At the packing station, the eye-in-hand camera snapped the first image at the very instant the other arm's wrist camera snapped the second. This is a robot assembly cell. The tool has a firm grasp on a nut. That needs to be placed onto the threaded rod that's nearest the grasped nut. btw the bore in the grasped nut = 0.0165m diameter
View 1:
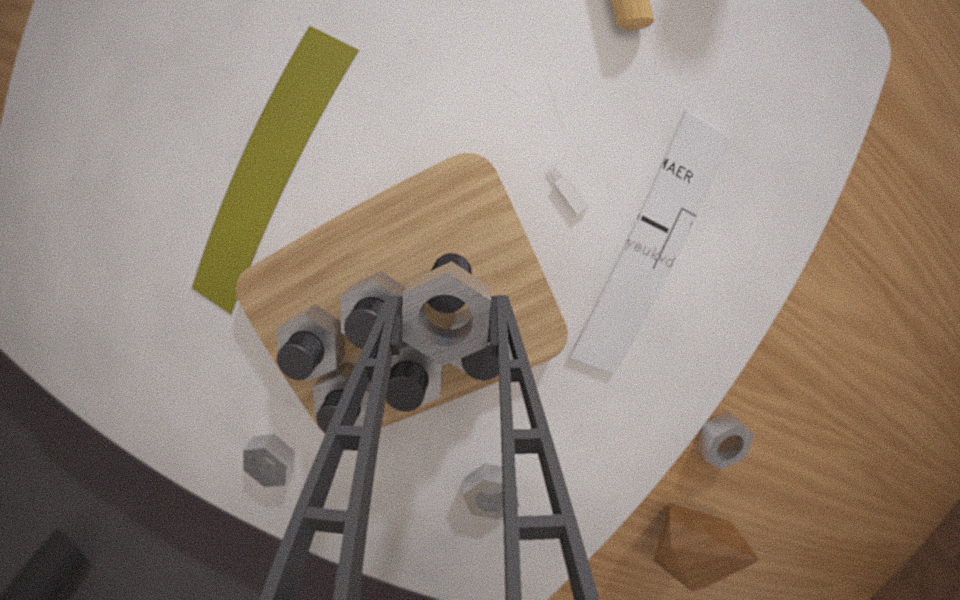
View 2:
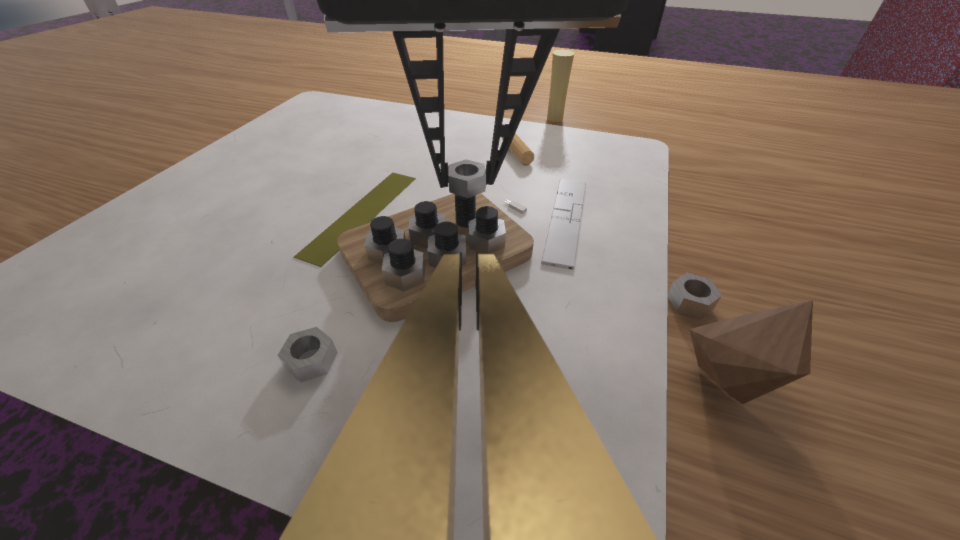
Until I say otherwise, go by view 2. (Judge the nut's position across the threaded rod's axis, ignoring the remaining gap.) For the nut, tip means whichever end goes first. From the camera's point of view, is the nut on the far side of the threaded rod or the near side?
The near side
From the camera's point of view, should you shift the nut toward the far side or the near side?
The far side
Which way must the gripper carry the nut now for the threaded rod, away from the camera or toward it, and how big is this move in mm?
Away from the camera, 2.4 mm.
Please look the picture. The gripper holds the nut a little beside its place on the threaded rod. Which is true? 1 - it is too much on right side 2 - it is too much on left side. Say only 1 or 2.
1
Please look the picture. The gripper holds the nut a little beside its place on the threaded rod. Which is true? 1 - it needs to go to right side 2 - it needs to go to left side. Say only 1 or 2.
2
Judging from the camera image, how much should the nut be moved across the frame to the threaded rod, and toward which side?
1.6 mm toward the left
